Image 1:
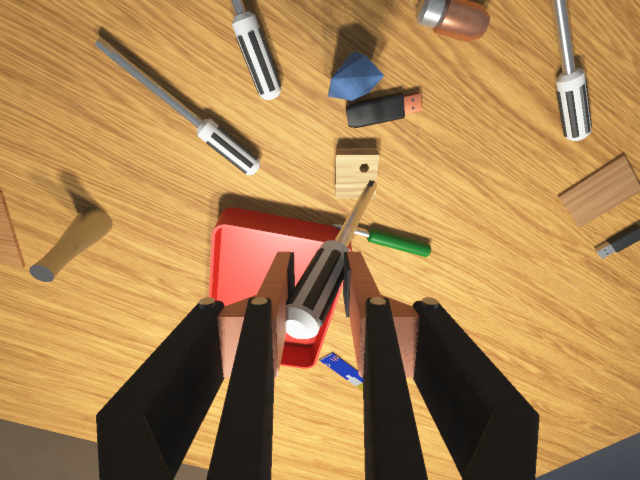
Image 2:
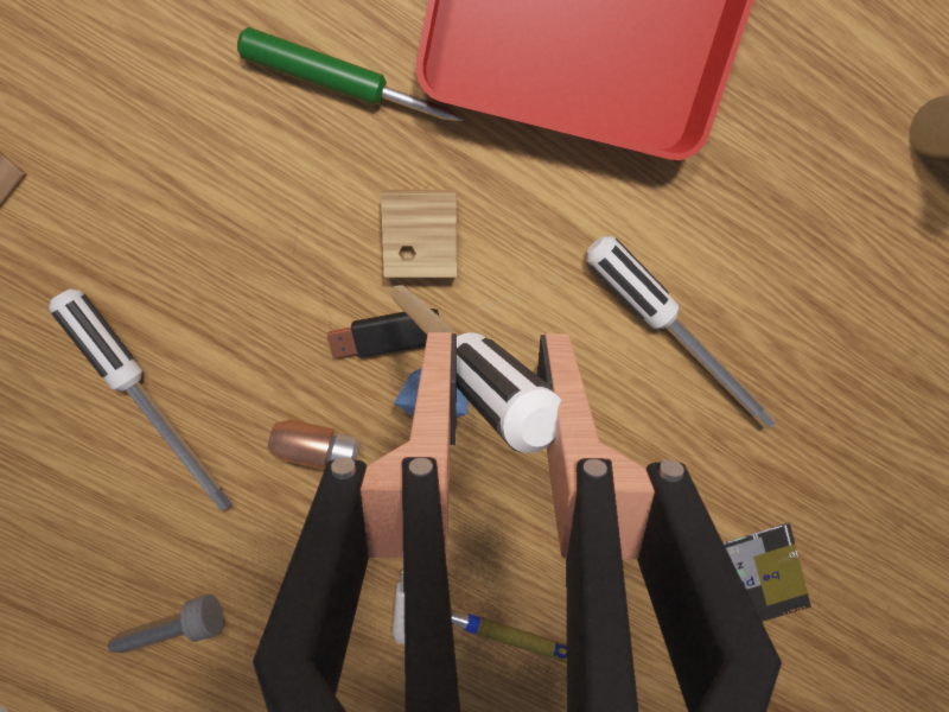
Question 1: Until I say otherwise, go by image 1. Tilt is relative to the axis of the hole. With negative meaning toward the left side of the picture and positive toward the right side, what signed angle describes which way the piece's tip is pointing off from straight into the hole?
+19°

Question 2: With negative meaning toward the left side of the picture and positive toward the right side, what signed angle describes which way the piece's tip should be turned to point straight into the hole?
-19°

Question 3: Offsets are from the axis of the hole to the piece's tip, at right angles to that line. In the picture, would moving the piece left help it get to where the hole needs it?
Yes

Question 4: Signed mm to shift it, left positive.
2.2 mm

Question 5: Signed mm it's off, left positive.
-2.2 mm

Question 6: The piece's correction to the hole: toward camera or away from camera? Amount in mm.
Away from camera, 6.2 mm.

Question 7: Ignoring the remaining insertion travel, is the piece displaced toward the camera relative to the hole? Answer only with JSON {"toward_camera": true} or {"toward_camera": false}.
{"toward_camera": true}

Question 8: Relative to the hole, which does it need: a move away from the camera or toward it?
away
